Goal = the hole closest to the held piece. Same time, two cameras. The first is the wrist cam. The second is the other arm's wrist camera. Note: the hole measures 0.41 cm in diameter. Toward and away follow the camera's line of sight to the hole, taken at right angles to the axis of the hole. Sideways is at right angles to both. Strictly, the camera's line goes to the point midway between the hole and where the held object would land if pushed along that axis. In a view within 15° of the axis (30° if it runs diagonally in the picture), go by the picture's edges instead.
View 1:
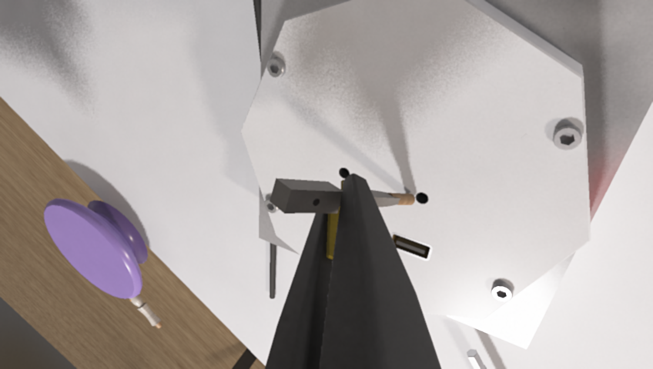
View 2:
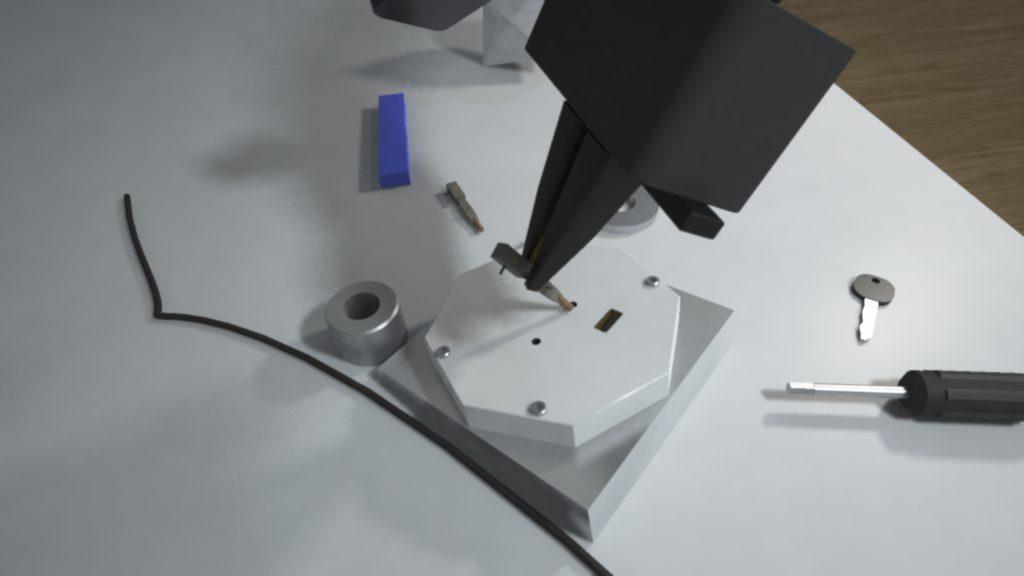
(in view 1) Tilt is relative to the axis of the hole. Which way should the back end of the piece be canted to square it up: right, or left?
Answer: It should be canted right.

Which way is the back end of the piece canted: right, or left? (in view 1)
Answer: It's canted left.

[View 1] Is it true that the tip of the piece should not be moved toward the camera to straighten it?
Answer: No

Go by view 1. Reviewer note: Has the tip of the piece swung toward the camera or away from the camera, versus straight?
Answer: The tip has swung 11° away from the camera.

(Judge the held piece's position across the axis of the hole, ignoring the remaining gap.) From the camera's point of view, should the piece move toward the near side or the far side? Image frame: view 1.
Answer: Toward the near side.

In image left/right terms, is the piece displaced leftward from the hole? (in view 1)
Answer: Yes

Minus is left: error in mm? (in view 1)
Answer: -2.7 mm
